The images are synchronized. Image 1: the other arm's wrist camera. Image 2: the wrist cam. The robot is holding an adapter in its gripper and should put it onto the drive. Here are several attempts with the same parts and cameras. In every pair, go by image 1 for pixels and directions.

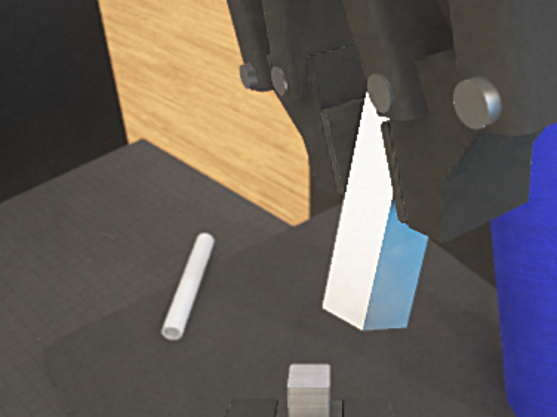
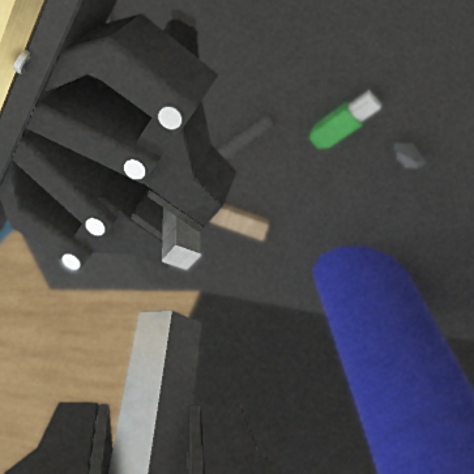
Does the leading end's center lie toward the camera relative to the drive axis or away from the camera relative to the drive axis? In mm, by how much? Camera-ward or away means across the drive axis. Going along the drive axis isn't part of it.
Away, 1.9 mm
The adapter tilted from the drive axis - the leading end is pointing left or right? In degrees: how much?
Left, 11°

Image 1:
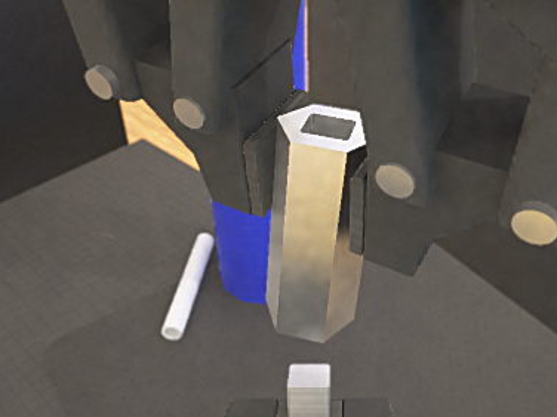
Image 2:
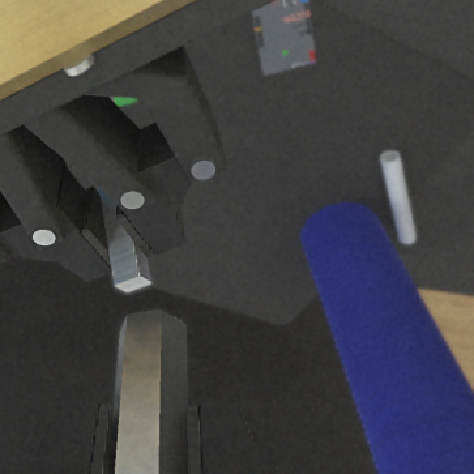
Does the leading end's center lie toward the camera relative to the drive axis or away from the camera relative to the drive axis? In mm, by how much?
Away, 5.6 mm
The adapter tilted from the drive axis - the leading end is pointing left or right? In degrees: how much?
Left, 5°
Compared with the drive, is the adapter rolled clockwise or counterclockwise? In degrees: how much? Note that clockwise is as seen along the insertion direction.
Clockwise, 11°

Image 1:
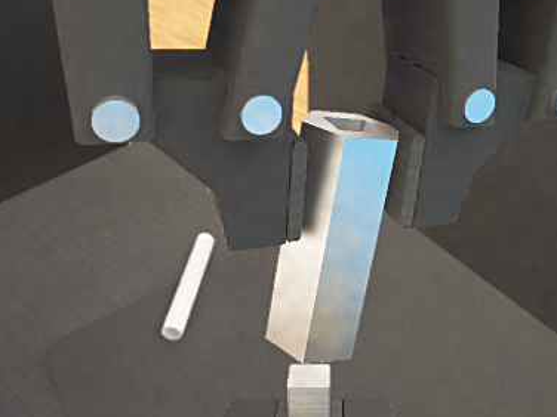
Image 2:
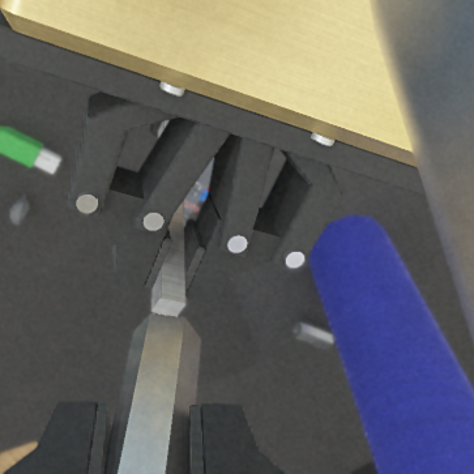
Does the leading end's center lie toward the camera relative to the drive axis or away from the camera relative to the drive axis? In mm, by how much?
Toward, 1.1 mm
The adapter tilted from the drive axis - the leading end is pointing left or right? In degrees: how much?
Left, 10°
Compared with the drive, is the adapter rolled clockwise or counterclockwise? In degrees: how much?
Counterclockwise, 22°

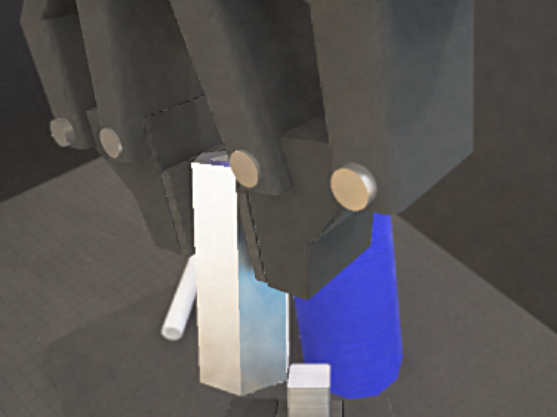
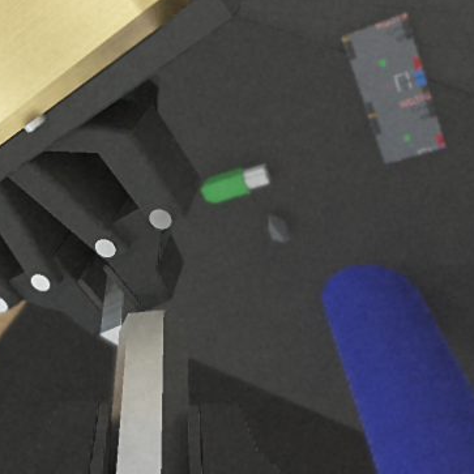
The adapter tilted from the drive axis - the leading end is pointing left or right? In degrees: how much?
0°
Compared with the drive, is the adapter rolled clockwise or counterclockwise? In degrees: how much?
Clockwise, 27°

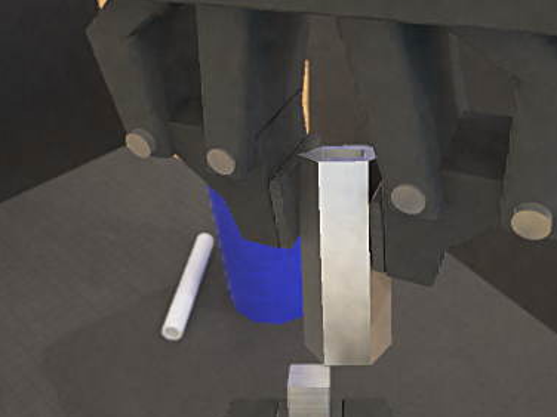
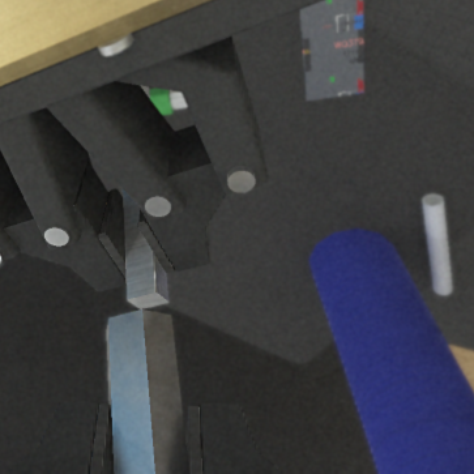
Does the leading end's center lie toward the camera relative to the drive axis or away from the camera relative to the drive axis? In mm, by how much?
Away, 8.4 mm
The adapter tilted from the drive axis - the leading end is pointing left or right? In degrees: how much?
Right, 2°
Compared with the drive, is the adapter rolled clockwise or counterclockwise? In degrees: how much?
Clockwise, 2°
